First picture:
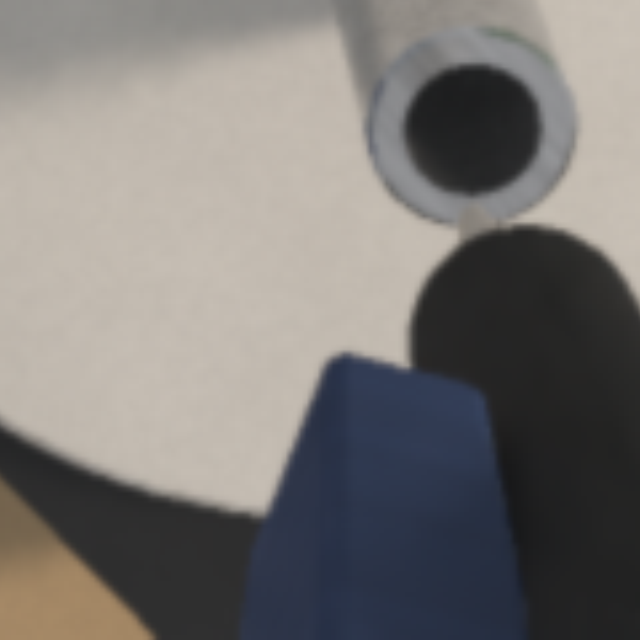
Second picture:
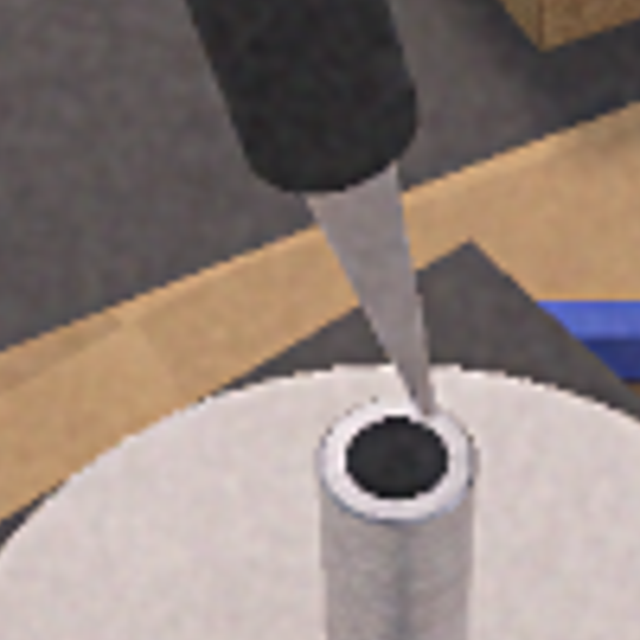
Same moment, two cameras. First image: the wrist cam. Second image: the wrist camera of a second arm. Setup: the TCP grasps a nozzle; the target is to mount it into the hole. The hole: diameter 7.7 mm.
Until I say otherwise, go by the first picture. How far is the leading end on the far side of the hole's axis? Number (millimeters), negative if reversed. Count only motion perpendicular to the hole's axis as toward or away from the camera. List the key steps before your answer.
The first picture: leading end at [472, 217], hole at [472, 129]
The second picture: leading end at [428, 412], hole at [396, 458]
Let g be the gap along the axis, d the offset away from the first picture's camera, and s the offset to the right in the first picture
s ≈ -1.4 mm
In the first picture it looks 4.4 mm out along the axis: 0.39 g + 0.92 d + 0.01 s = 4.4
In the second picture it looks 3.2 mm out along the axis: 0.6 g + 0.18 d + 0.78 s = 3.2
Solving: g = 6.5 mm, d = 2.0 mm
Answer: 2.0
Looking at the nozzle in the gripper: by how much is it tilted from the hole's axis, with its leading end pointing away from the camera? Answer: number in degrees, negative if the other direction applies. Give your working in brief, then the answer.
If it were straight, the nozzle would be seen about 24° from end-on
It's seen about 12° from end-on
Its rear end leans 24 - 12 = 12° nearer to the camera, so its leading end points further from the camera
Answer: 12
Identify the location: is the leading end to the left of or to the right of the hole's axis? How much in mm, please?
Left, 1.4 mm
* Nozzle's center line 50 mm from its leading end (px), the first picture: [572, 451]
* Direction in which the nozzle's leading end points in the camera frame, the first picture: [0.00, 0.03, 1.00]
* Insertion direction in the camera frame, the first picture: [-0.04, -0.18, 0.98]
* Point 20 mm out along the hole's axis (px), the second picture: [396, 276]
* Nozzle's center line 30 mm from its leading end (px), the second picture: [330, 124]
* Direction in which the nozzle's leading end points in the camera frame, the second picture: [0.19, 0.55, 0.81]
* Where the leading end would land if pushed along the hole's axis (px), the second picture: [427, 468]
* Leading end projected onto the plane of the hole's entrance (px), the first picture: [458, 169]
